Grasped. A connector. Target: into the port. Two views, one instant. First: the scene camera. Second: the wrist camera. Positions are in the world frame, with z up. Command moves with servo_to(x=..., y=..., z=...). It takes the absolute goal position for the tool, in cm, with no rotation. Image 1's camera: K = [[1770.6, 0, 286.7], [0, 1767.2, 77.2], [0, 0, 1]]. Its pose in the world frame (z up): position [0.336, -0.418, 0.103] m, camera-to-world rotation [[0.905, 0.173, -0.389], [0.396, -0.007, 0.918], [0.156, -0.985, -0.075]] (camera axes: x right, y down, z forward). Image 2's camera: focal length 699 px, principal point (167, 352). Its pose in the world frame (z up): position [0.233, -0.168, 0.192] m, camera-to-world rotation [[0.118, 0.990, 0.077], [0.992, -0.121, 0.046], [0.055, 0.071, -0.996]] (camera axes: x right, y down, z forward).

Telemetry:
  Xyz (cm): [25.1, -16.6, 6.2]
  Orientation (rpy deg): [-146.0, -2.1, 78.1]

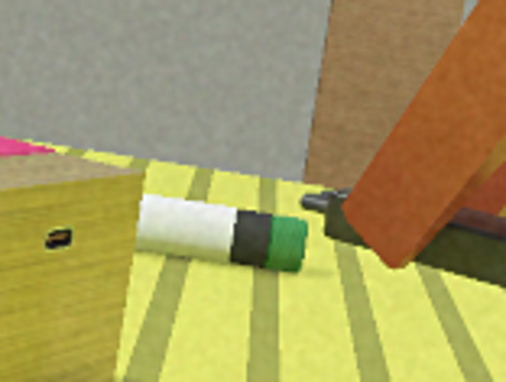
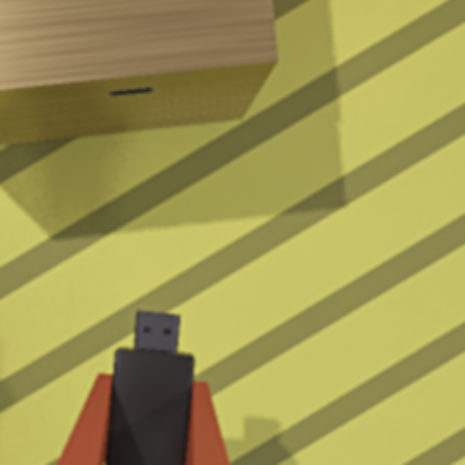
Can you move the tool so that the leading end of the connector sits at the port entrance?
servo_to(x=20.7, y=-16.6, z=4.6)
